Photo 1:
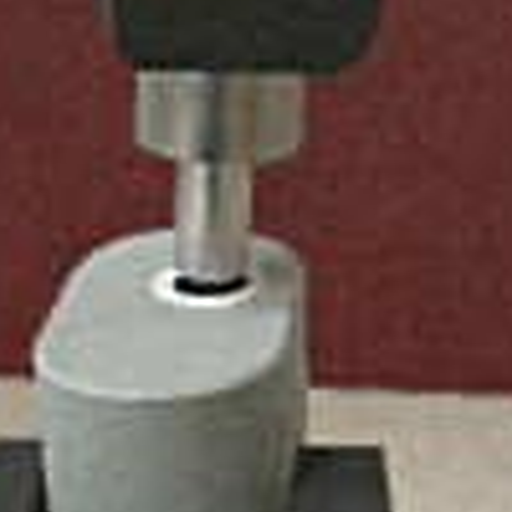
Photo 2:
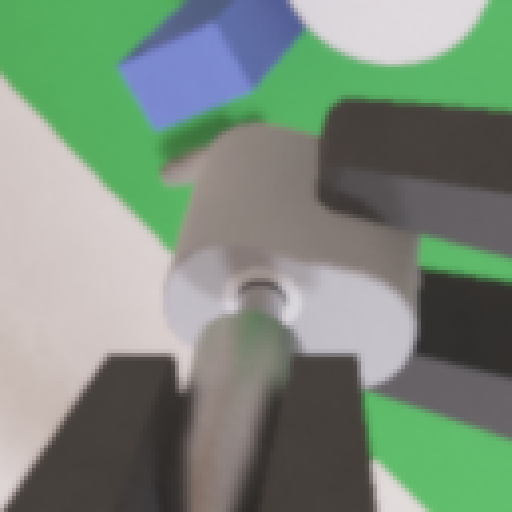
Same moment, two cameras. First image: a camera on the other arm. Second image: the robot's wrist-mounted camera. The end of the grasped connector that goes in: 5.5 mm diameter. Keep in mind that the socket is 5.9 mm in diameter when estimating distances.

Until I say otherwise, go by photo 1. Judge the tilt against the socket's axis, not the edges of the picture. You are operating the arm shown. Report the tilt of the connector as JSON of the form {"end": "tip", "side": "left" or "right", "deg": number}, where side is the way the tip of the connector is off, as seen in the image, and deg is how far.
{"end": "tip", "side": "left", "deg": 5}
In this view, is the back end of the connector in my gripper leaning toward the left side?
No
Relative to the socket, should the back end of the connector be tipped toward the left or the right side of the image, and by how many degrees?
Toward the left side, 5 degrees
